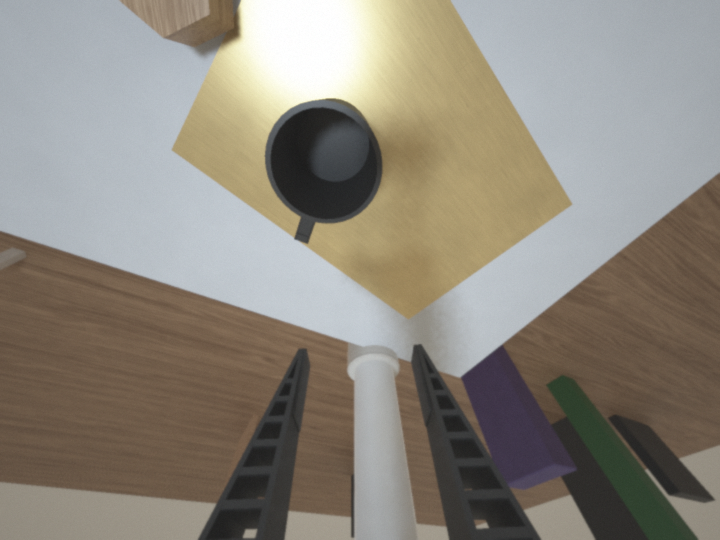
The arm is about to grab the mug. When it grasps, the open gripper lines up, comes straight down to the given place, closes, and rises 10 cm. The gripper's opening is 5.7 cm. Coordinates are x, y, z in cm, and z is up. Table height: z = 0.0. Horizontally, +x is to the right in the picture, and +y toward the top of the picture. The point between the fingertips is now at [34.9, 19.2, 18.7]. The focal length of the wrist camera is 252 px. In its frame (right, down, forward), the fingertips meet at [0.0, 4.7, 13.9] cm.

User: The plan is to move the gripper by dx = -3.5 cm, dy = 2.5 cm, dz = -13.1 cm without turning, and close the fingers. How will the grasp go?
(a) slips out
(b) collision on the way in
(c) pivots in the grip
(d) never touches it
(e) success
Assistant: e

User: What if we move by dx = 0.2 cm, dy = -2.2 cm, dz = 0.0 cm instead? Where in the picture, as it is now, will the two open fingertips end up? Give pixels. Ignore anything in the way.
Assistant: [317, 379] and [411, 376]

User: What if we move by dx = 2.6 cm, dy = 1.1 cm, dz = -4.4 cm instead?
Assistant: [354, 290] and [439, 287]

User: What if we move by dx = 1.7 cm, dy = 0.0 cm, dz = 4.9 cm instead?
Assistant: [335, 462] and [479, 456]

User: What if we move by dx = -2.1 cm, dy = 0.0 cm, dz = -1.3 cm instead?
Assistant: [275, 339] and [371, 335]

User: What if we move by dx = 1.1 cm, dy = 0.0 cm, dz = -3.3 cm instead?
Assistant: [332, 314] and [419, 311]

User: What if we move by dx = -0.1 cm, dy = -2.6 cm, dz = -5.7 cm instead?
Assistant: [320, 315] and [392, 313]

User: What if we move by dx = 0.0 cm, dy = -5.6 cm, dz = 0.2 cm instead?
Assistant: [318, 411] and [402, 408]

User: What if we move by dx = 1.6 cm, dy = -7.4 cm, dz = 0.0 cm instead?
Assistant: [343, 420] and [422, 418]
